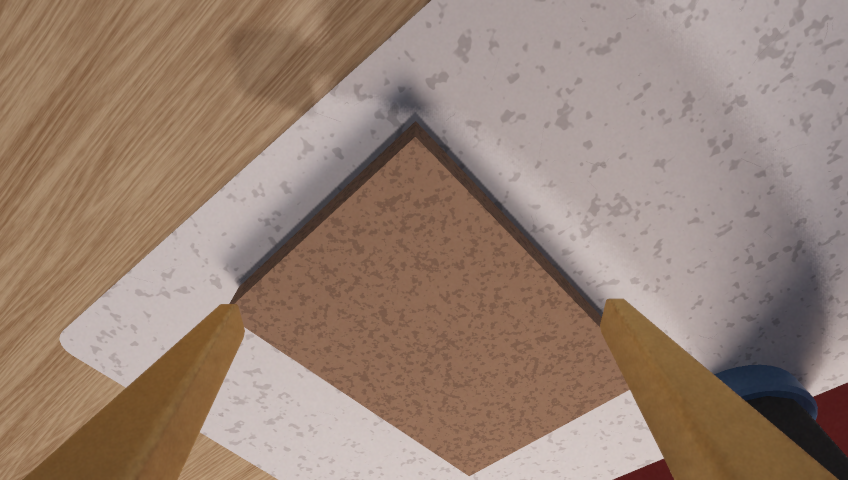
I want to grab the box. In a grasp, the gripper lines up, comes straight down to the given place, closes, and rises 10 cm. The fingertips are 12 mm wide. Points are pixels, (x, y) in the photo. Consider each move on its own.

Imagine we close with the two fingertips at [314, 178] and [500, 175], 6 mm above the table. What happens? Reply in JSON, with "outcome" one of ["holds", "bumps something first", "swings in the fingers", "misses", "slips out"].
{"outcome": "slips out"}

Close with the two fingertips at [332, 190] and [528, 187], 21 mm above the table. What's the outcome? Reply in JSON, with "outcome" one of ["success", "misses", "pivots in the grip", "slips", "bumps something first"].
{"outcome": "slips"}

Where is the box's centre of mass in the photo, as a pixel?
[447, 333]
